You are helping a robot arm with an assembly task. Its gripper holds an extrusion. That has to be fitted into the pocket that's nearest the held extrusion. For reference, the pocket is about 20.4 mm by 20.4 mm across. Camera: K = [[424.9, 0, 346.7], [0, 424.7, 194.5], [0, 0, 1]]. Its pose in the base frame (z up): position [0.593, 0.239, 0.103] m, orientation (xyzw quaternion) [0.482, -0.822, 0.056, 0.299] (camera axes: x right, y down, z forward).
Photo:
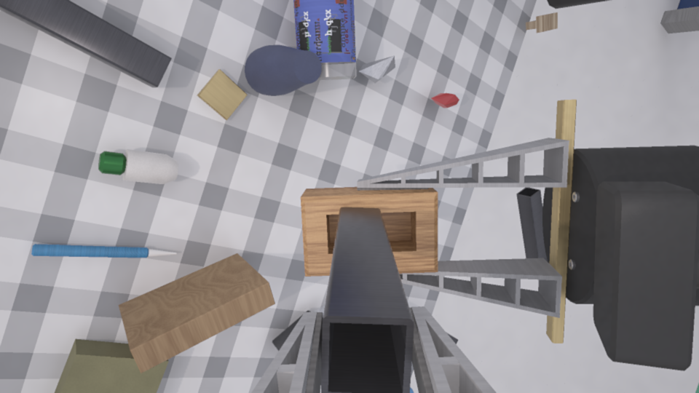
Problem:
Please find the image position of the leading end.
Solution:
[359, 227]

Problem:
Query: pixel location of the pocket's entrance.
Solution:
[347, 233]

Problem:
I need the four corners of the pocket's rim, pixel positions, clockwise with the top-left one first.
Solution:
[326, 214], [367, 213], [368, 252], [328, 254]

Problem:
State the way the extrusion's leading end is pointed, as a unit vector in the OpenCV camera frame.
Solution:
[0.01, -0.18, 0.98]

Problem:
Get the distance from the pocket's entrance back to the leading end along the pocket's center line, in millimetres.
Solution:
3 mm

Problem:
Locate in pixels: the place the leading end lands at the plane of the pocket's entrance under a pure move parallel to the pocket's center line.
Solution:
[359, 226]

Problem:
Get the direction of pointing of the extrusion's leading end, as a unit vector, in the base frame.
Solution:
[-0.29, -0.48, -0.83]

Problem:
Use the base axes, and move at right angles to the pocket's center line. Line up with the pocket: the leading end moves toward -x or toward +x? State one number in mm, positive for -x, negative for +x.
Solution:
1

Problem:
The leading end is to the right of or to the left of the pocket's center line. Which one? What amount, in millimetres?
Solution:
right, 6 mm

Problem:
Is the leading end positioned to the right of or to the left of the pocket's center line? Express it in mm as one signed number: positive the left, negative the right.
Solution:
-6

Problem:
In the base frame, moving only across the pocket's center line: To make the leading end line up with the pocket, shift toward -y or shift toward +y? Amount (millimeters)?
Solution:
+y, 6 mm

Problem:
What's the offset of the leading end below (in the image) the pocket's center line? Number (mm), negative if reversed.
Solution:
-4

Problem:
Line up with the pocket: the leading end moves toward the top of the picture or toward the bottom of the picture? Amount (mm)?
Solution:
down, 4 mm

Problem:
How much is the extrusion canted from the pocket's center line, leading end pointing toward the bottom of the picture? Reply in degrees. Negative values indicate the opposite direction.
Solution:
0.1

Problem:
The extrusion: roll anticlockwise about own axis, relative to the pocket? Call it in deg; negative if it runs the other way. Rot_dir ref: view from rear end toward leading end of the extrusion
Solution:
-4.0

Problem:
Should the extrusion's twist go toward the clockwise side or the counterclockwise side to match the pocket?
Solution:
counterclockwise

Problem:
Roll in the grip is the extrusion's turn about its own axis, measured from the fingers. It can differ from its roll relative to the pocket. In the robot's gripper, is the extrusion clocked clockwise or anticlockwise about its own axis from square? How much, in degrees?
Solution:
clockwise, 5.2 deg
